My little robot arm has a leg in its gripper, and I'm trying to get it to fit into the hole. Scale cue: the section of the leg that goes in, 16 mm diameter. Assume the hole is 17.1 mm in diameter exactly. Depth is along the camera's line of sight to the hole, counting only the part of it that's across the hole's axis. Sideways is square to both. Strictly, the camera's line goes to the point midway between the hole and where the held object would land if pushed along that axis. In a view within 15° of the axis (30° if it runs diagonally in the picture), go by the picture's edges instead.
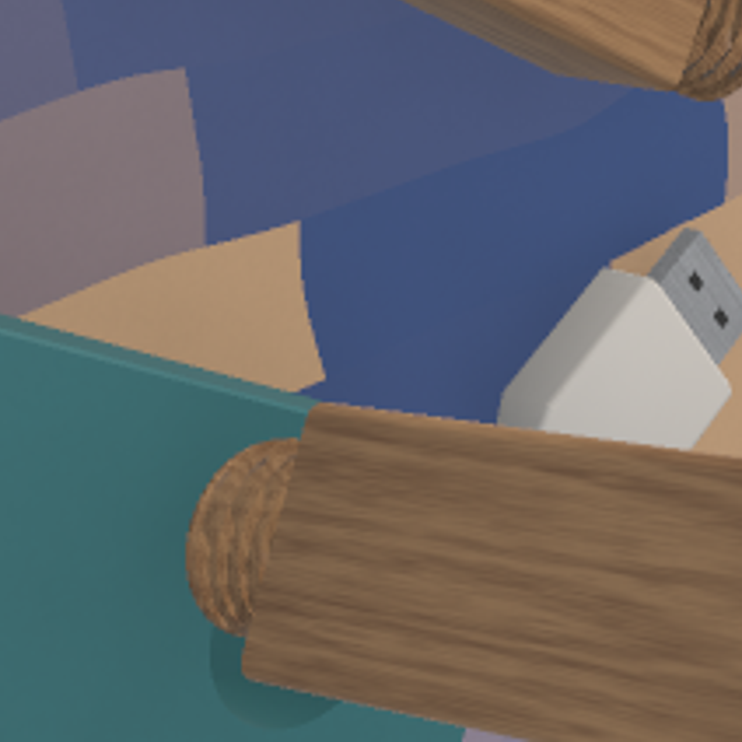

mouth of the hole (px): [301, 625]
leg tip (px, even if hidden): [263, 537]
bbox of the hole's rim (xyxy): [209, 523, 387, 730]
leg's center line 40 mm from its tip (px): [631, 601]
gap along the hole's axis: 3.8 mm
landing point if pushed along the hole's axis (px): [237, 526]
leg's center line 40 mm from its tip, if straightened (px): [590, 672]
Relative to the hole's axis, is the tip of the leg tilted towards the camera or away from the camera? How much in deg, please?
towards, 2 degrees
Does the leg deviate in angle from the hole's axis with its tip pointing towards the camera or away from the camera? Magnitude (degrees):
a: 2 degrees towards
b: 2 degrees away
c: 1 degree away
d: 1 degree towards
a
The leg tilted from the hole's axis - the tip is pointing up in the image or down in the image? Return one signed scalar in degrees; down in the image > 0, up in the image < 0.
8
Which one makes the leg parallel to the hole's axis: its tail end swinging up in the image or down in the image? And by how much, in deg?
down, 8 degrees
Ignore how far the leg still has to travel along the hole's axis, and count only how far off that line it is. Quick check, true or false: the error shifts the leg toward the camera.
True
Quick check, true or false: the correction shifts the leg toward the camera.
False
